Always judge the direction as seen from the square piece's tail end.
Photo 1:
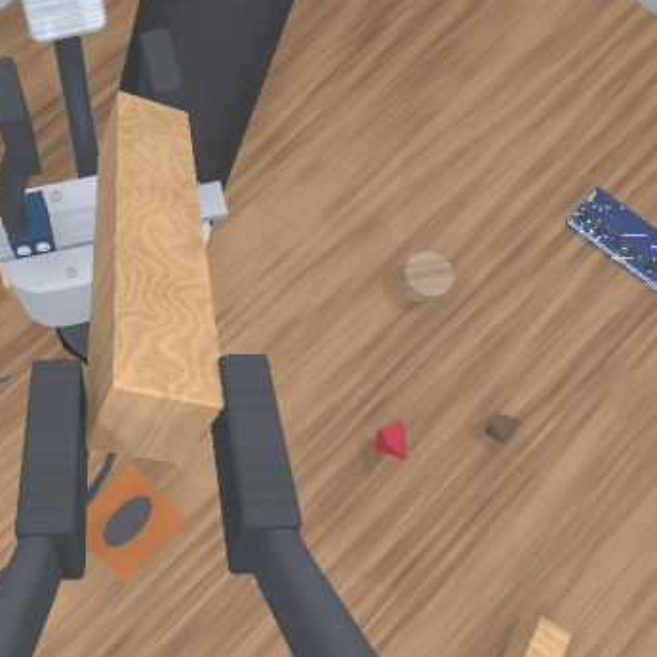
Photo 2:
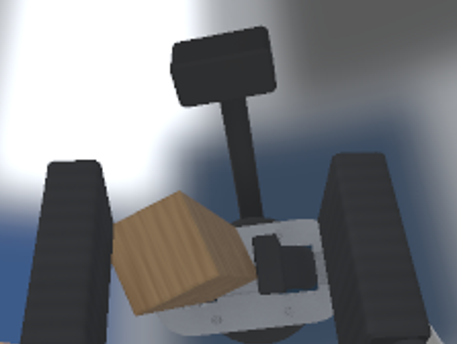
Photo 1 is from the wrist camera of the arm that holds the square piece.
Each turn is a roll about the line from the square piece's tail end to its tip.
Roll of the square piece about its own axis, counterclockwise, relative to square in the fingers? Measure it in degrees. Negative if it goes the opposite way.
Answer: -19
